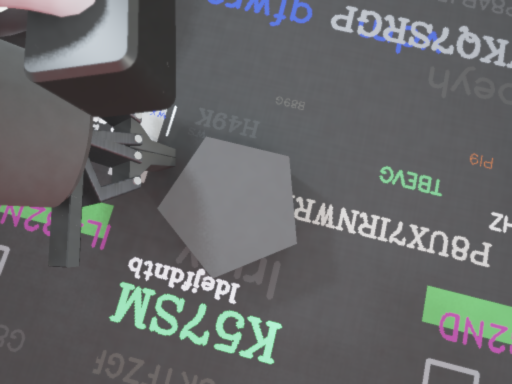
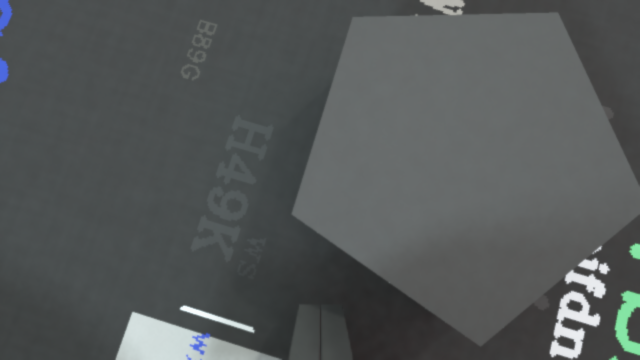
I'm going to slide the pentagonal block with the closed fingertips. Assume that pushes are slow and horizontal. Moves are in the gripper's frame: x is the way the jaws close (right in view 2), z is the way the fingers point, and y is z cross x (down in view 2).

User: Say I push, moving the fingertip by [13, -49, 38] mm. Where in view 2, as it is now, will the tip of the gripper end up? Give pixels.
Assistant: [364, 124]

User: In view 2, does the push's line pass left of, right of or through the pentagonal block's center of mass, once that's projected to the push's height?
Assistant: Left of it

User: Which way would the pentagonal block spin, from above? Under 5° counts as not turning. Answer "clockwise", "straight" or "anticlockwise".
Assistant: clockwise

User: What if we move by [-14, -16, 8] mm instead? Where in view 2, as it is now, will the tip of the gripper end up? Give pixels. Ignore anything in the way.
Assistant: [272, 269]
